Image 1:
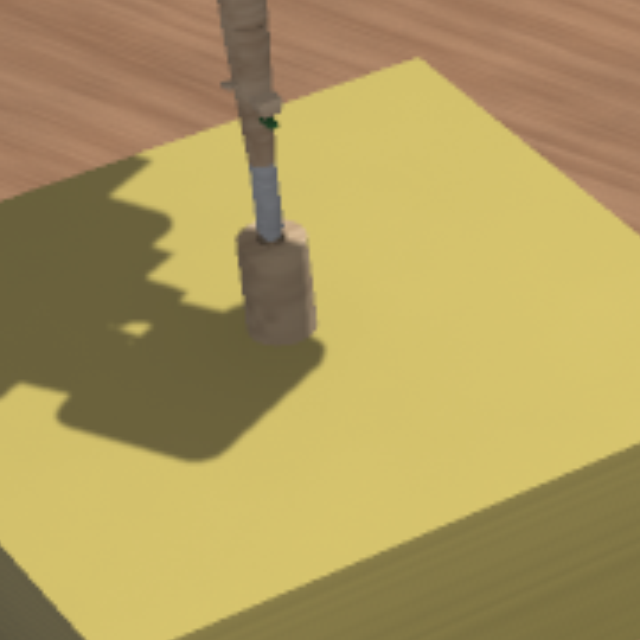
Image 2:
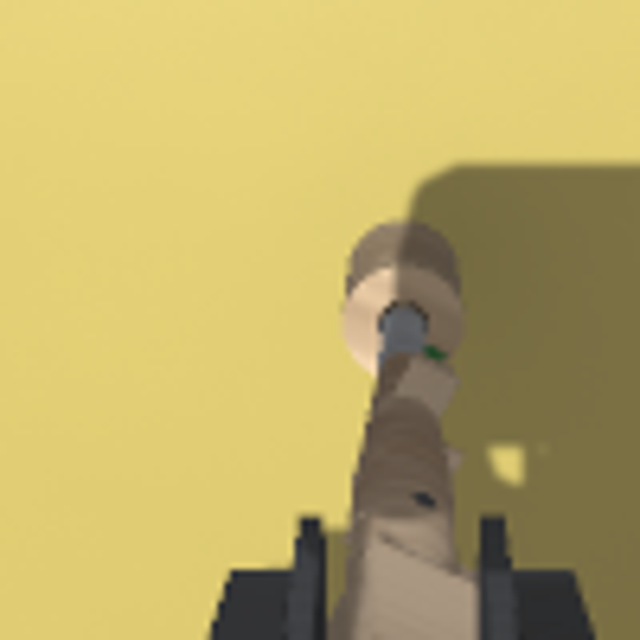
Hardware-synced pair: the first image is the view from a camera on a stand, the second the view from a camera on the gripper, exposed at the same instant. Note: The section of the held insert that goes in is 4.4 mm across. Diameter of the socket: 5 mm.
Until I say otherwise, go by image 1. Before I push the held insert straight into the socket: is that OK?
Yes. It's lined up and straight, so push it straight in.
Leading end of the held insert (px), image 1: (271, 237)
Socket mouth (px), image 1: (271, 237)
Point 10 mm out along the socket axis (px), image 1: (265, 187)
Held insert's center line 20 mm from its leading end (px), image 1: (258, 134)
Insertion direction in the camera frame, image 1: [-0.03, 0.81, 0.59]
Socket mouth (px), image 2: (403, 324)
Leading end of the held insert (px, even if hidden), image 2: (403, 324)
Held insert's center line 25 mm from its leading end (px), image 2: (402, 414)
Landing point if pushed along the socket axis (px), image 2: (403, 324)
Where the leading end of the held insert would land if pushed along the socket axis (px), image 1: (271, 238)

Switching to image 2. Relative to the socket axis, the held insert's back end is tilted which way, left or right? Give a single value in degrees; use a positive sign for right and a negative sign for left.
0
